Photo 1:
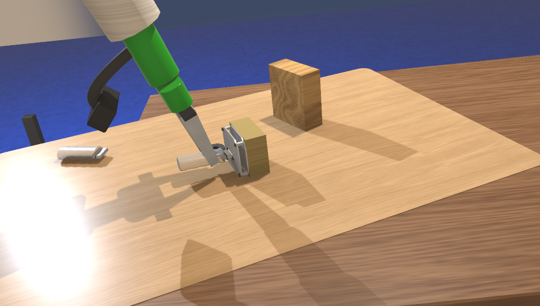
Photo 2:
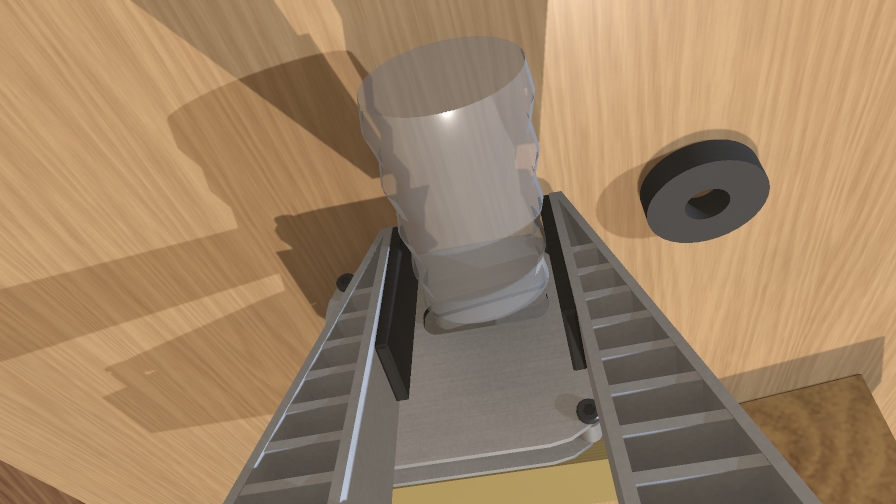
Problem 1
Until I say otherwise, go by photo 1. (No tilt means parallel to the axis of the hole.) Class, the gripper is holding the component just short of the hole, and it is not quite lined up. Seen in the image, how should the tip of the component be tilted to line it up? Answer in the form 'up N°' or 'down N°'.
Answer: up 3°
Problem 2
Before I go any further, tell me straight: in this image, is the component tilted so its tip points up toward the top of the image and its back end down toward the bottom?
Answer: No
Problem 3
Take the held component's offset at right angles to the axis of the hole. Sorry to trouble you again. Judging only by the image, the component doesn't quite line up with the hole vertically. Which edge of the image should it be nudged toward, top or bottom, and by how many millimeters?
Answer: Bottom, 0.7 mm
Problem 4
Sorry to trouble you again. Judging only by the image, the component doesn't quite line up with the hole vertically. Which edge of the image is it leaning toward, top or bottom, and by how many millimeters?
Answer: Top, 0.7 mm
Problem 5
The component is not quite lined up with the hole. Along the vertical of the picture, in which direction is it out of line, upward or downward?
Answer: Upward
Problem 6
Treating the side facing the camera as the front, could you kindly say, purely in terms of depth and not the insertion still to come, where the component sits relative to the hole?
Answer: Behind it
